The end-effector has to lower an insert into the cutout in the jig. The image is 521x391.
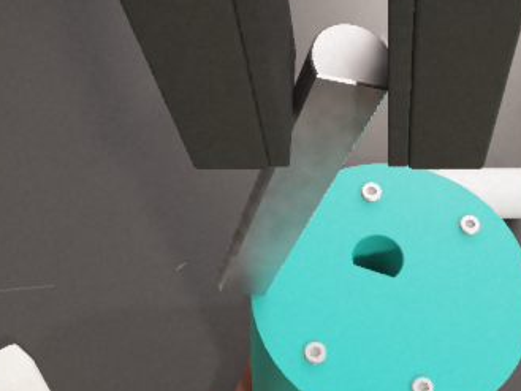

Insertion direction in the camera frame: [-0.14, 0.38, 0.92]
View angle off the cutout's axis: 26 deg
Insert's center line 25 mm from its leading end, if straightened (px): (241, 225)
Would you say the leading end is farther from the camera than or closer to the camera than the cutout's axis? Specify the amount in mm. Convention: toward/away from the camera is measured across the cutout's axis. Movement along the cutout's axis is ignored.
11 mm closer
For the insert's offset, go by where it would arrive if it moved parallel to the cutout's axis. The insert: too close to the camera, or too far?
Too close
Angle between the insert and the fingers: 19 deg
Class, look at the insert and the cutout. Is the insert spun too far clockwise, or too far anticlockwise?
anticlockwise
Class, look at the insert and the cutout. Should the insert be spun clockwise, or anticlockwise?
clockwise
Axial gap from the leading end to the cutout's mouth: 2 mm
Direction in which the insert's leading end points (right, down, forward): [-0.31, 0.31, 0.90]
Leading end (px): (243, 280)
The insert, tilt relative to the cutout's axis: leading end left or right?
Left
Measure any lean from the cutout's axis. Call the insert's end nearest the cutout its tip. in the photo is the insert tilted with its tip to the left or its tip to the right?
left
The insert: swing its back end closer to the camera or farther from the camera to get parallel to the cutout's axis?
Farther
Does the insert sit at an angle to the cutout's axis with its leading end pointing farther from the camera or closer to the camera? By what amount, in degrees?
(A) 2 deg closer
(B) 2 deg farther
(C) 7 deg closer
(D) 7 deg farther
B
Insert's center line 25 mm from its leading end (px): (266, 234)
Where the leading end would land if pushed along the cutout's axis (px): (243, 284)
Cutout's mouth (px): (378, 257)
